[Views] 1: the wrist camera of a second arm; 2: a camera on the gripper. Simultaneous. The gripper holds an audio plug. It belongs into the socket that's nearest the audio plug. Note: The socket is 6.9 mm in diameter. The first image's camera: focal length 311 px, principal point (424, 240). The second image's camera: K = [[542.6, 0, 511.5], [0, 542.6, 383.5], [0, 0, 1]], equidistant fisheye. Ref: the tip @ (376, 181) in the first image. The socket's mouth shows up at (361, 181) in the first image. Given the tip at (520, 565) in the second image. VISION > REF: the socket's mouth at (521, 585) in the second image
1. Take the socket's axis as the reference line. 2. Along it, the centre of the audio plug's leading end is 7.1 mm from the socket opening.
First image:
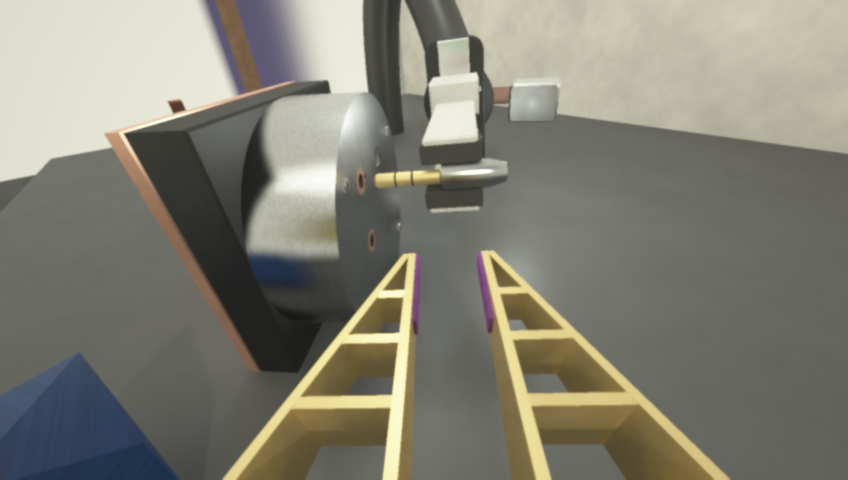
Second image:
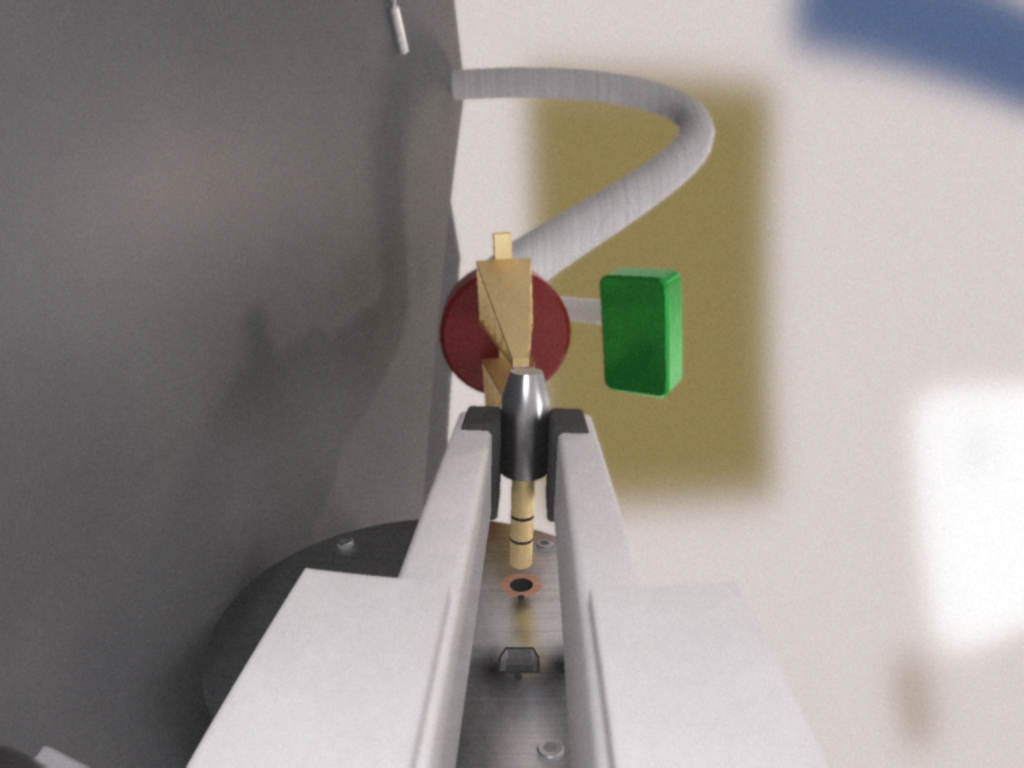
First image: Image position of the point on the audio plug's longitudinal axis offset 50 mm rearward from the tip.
(489, 173)

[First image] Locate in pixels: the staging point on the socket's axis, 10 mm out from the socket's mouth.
(382, 180)

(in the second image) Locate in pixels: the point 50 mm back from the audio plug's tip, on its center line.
(525, 399)

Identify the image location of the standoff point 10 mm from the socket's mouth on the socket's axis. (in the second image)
(520, 557)

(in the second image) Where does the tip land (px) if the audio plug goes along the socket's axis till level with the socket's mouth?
(521, 584)

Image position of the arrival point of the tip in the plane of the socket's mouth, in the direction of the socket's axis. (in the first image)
(360, 181)

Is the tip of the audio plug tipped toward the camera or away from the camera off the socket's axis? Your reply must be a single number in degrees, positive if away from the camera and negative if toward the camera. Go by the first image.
1.4

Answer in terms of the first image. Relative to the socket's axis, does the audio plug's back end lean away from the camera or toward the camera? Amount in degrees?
toward, 1.4 deg

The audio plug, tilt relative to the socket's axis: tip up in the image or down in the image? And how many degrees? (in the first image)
down, 2.9 deg

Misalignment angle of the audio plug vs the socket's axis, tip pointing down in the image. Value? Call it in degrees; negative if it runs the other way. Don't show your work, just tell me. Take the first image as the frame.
2.9
